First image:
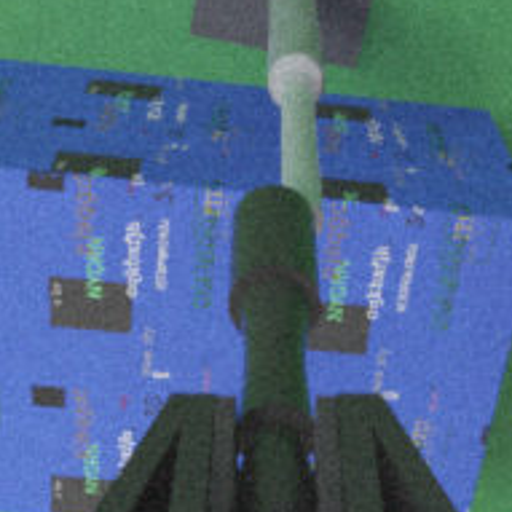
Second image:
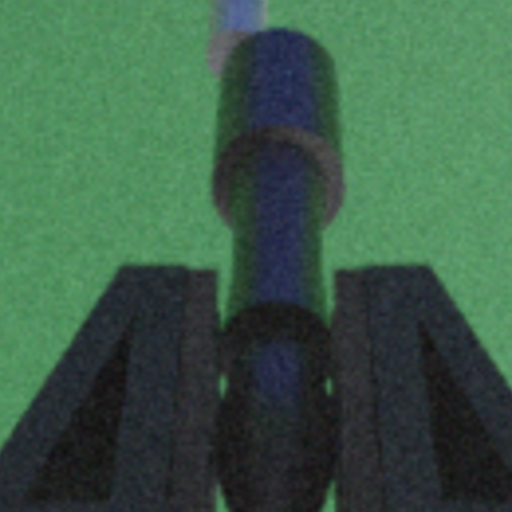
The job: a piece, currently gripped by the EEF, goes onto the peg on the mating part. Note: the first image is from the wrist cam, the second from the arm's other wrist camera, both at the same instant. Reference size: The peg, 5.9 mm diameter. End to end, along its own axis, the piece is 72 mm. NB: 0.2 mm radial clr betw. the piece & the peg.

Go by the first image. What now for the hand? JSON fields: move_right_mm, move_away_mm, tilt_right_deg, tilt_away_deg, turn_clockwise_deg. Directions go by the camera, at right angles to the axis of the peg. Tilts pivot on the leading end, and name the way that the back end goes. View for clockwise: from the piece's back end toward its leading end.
{"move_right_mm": 4.2, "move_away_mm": 1.4, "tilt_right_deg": 0, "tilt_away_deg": -3, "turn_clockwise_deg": 0}
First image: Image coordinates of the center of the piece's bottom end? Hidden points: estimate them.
(273, 222)
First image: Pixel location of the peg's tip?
(303, 222)
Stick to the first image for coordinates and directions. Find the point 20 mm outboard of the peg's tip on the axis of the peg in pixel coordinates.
(306, 284)
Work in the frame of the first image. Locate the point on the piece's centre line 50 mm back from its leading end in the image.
(275, 434)
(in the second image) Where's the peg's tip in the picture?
(236, 56)
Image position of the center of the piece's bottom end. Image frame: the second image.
(279, 83)
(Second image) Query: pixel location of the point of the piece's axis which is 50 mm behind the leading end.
(276, 349)
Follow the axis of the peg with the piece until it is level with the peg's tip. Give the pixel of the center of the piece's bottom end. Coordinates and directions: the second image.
(279, 68)
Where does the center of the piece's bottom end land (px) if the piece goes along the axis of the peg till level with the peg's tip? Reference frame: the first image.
(273, 213)
